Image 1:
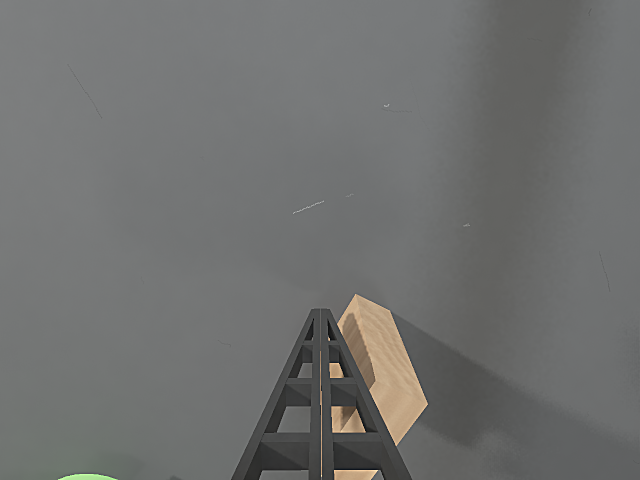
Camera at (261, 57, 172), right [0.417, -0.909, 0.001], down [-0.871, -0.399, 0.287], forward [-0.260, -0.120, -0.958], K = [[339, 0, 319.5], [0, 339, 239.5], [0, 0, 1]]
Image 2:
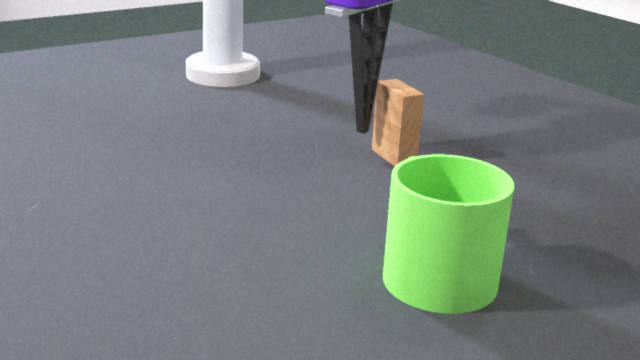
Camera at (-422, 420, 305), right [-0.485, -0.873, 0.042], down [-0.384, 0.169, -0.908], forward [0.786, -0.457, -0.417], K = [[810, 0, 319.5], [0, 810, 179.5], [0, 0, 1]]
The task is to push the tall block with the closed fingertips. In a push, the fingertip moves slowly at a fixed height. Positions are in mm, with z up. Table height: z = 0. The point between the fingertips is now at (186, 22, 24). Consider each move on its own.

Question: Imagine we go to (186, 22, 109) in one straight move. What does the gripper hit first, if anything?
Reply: Nothing

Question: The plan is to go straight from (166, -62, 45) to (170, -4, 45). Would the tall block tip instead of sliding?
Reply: Yes

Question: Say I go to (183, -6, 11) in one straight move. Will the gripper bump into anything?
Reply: Yes

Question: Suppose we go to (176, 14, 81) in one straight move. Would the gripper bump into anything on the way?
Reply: No.
